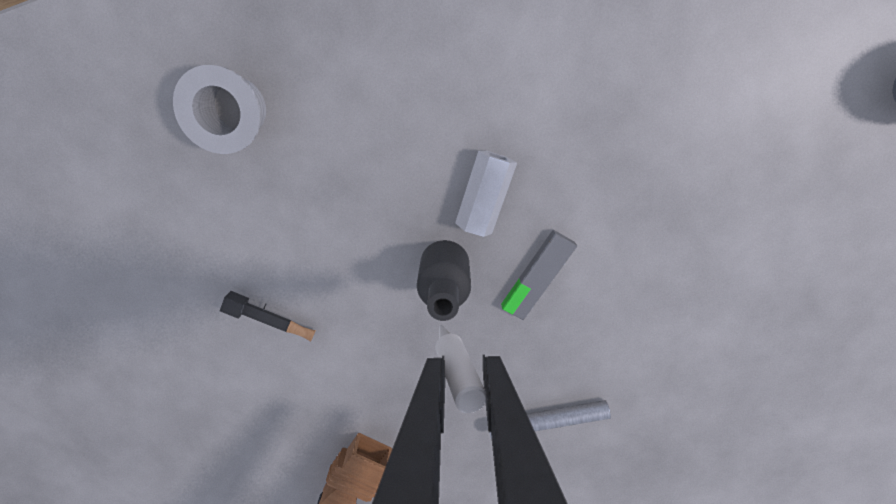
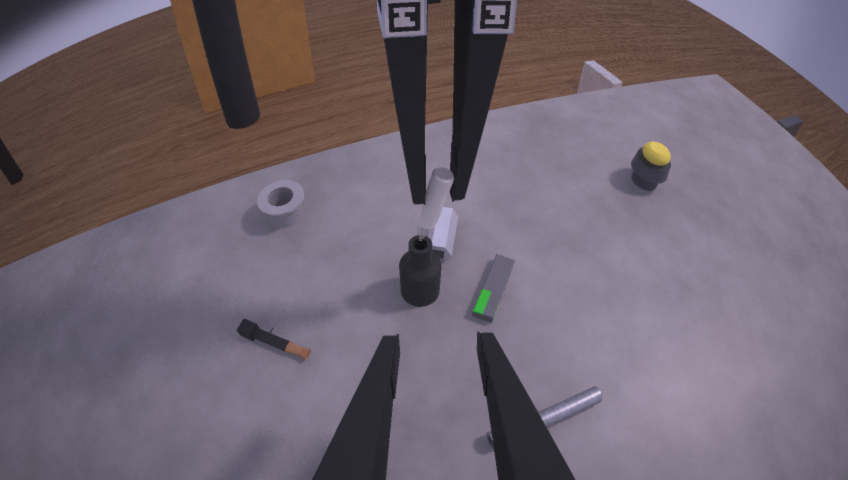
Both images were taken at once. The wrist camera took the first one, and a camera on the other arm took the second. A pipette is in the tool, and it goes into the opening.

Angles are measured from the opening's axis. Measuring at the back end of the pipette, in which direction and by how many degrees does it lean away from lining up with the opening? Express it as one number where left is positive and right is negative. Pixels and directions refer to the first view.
-13°
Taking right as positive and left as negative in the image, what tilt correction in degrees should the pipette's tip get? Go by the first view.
13°
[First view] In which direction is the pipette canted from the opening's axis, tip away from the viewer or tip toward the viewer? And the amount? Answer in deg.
1° away
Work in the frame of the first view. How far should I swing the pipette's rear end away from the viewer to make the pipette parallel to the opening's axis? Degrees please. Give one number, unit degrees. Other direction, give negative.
1
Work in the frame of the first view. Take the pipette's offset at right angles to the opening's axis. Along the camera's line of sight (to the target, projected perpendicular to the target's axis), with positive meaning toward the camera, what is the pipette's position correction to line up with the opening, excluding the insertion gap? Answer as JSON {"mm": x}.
{"mm": 4.8}
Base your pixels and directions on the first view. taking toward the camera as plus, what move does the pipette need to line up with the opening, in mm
+4.8 mm
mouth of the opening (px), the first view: (442, 307)
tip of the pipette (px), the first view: (441, 326)
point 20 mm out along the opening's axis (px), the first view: (442, 328)
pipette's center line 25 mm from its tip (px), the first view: (453, 356)
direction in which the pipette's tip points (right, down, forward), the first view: [-0.22, -0.35, 0.91]
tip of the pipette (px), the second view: (420, 240)
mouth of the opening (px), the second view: (420, 244)
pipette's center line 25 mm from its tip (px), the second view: (430, 212)
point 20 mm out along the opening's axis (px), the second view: (420, 223)
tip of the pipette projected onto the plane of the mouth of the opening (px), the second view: (420, 250)
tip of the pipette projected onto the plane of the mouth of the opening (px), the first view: (441, 315)
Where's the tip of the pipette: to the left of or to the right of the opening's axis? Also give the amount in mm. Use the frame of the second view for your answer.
0.2 mm left
